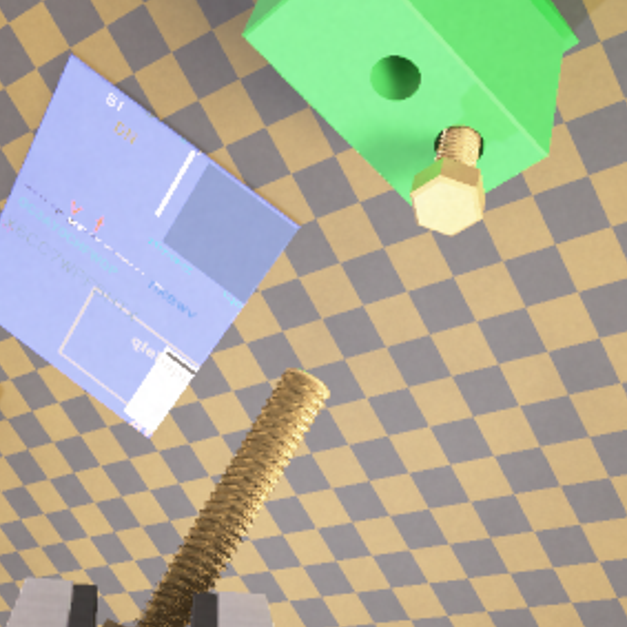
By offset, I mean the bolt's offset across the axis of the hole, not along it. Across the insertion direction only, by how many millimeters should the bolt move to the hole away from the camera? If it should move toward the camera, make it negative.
-0.7 mm

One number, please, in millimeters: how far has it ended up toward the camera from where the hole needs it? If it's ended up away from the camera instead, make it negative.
-0.7 mm

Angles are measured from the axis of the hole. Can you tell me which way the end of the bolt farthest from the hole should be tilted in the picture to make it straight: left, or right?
Right

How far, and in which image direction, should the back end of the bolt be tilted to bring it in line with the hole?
13.6° to the right

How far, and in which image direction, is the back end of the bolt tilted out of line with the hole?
13.6° to the left

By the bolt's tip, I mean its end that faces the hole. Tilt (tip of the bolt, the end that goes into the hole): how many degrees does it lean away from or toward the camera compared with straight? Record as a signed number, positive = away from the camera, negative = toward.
-23.5°
